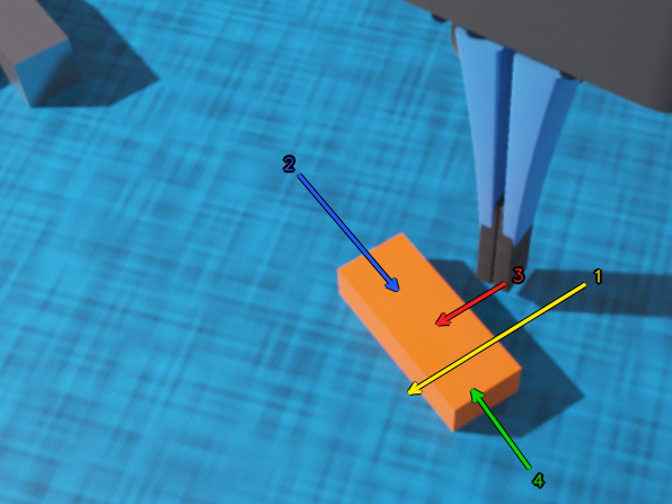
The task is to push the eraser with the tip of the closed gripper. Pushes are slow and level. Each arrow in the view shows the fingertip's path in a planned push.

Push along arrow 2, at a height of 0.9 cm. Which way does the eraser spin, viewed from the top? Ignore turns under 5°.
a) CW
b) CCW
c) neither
c
